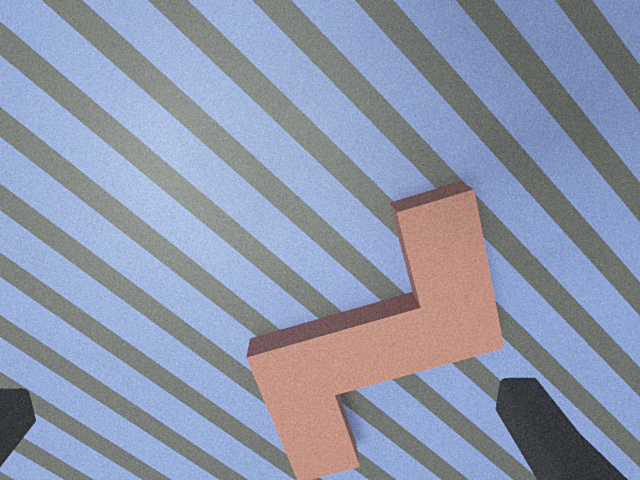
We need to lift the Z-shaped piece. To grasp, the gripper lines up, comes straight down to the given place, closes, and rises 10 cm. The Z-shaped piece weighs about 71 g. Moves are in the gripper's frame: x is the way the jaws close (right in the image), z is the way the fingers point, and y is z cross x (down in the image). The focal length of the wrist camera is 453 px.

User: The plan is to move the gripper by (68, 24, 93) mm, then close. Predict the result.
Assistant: It's held firmly, and lifts cleanly.
